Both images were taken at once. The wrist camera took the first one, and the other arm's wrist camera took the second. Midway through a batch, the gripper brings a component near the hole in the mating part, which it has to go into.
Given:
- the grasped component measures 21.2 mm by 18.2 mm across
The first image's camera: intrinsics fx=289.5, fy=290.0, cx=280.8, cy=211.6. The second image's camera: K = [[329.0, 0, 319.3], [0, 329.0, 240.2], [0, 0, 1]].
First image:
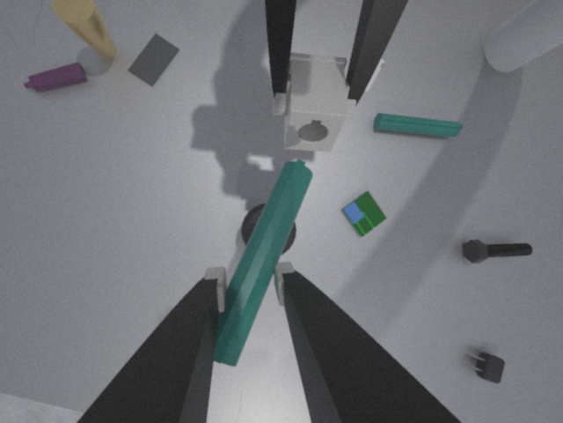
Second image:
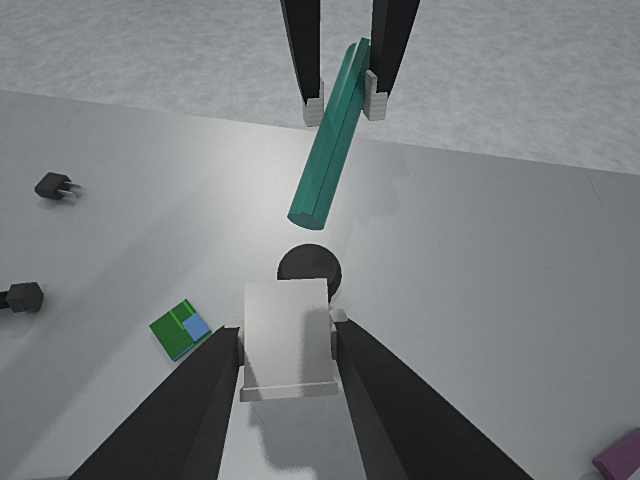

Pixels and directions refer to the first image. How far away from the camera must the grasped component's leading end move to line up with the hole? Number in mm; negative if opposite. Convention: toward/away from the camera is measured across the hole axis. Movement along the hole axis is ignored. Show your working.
The first image: tip at [297, 171], hole at [312, 133]
The second image: tip at [305, 222], hole at [286, 286]
Let g be the gap along the axis, d the offset away from the first image's camera, and s the offset to the right in the first image
s ≈ -9.1 mm
In the first image it looks 20.4 mm out along the axis: 0.81 g + 0.59 d + 0.02 s = 20.4
In the second image it looks 29.3 mm out along the axis: 0.99 g - 0.13 d + 0.02 s = 29.3
Solving: g = 29.1 mm, d = -5.1 mm
Answer: +5.1
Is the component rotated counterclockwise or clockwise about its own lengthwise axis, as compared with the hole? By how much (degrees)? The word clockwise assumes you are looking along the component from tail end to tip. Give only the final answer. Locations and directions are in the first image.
Clockwise, 1°
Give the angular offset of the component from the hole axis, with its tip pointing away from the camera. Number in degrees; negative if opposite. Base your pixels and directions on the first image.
+3
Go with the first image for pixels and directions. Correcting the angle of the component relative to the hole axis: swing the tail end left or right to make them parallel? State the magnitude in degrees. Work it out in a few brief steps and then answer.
Tip at [297, 171]
50 mm back along its center line: [264, 249]
If it were straight, that would be at [297, 257]
The difference has a component of 33.1 px left
At about 1.94 px/mm, that's 33.1 / 1.94 = 17.1 mm
Its tail end leans asin(17.1 / 50) = 20° that way, so its tip points right
Answer: Right, 20°
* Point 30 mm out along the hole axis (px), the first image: [313, 176]
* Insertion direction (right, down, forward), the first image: [0.02, -0.93, 0.36]
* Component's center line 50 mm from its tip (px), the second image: [335, 135]
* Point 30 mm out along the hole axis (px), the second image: [284, 223]
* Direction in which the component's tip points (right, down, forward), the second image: [-0.29, 0.91, -0.29]
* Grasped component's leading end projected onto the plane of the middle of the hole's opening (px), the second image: [308, 284]
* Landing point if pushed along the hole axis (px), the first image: [298, 129]
